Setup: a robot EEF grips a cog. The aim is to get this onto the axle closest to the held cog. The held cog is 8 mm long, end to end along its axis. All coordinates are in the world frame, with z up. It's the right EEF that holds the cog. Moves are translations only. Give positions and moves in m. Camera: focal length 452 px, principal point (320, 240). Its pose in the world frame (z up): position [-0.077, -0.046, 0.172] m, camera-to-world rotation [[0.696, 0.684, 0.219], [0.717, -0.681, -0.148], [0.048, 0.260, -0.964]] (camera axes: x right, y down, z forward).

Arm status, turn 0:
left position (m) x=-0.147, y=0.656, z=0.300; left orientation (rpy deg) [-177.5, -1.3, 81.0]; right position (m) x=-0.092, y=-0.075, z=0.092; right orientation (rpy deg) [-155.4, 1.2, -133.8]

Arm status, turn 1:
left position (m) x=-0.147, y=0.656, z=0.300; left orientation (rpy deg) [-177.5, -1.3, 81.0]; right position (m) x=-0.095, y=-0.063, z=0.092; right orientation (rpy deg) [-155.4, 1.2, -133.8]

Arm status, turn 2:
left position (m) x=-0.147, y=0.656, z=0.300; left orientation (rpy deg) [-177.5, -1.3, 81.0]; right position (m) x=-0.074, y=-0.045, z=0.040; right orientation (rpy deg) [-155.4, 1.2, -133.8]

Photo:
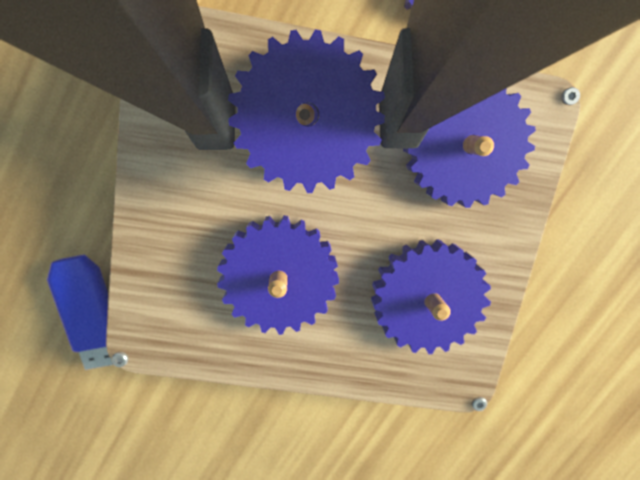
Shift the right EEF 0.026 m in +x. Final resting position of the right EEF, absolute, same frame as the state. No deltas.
x=-0.048, y=-0.045, z=0.040
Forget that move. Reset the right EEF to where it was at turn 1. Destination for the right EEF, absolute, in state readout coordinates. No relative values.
x=-0.095, y=-0.063, z=0.092
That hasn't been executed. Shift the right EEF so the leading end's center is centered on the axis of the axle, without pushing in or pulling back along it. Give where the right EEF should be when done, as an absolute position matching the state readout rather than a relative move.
x=-0.075, y=-0.045, z=0.040
